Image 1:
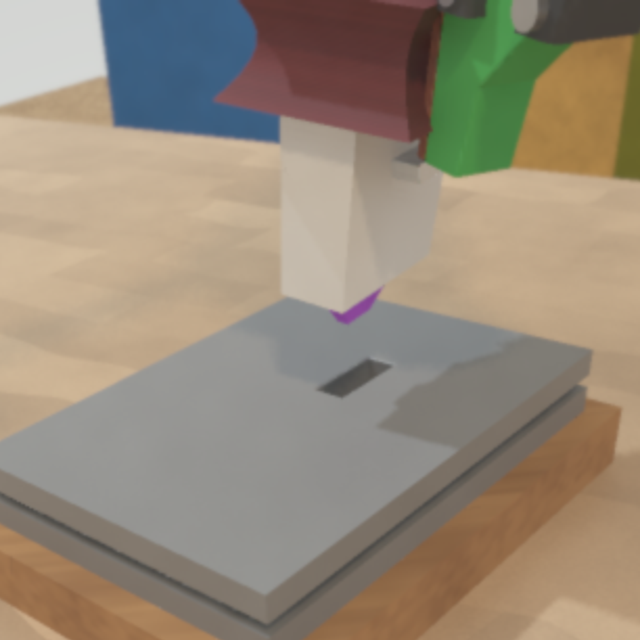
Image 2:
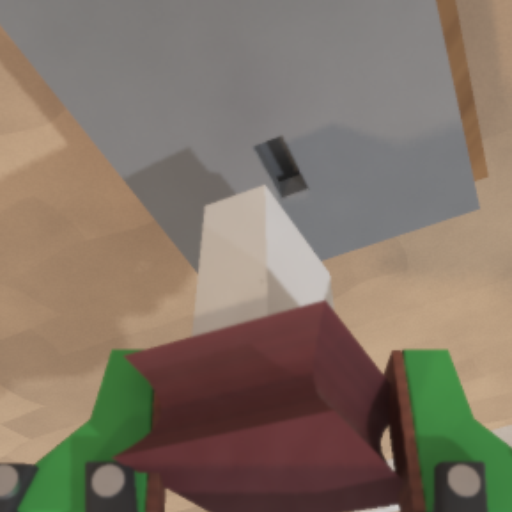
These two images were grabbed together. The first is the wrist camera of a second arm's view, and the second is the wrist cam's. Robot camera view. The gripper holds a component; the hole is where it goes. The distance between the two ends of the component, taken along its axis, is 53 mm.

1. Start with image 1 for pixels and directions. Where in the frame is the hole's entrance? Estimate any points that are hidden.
[355, 376]

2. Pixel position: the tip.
[354, 315]

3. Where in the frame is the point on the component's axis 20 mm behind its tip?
[364, 202]

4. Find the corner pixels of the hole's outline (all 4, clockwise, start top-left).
[315, 388], [368, 357], [394, 364], [341, 397]

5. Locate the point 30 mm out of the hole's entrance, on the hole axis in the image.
[356, 215]

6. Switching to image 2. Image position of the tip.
[270, 210]

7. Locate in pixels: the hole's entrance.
[281, 169]

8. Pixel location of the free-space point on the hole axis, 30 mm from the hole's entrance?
[303, 283]

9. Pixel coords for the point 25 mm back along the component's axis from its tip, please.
[273, 320]

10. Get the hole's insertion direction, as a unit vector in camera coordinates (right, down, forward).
[-0.10, -0.78, 0.62]

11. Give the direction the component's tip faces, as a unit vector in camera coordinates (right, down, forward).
[0.00, -0.81, 0.59]

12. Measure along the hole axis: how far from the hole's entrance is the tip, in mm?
14.2 mm

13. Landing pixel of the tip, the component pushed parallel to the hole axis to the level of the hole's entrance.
[261, 160]

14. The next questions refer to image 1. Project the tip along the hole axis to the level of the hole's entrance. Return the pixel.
[354, 388]

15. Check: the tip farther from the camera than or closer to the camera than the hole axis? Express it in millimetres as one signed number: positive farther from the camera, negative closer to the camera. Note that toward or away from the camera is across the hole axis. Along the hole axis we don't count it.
-5.3

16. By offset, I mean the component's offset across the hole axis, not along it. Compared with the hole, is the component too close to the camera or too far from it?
Too close

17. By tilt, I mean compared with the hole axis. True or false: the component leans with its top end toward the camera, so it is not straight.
True

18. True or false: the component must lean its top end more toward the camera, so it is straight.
False

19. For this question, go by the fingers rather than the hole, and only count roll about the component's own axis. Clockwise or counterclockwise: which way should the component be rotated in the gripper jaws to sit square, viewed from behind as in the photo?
Clockwise

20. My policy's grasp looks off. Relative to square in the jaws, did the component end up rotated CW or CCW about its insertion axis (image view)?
CCW

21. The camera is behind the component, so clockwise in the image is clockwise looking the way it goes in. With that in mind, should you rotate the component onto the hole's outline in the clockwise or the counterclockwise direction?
Rotate it in the clockwise direction.

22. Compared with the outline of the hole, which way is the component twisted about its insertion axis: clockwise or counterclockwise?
It's twisted counterclockwise.
